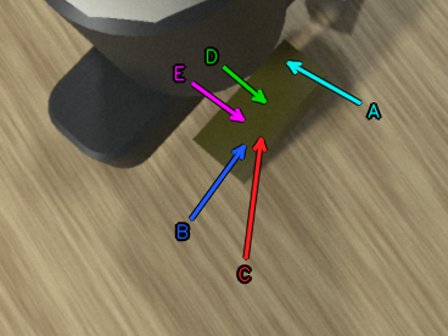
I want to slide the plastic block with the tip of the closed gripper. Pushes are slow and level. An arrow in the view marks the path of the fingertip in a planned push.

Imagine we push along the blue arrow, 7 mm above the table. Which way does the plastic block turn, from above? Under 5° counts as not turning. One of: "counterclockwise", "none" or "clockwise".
none
